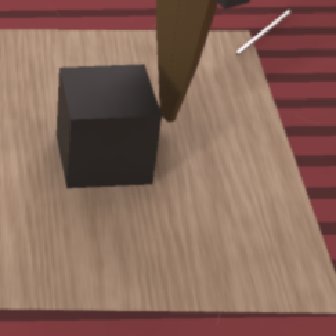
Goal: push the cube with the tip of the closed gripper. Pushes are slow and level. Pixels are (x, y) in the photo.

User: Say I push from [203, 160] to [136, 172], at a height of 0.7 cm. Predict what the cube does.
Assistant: It slides, and turns clockwise by about 15° (seen from above).

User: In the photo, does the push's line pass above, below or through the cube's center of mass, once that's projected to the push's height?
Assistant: Below it

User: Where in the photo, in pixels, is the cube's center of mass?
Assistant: [105, 125]

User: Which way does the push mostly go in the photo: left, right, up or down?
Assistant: left
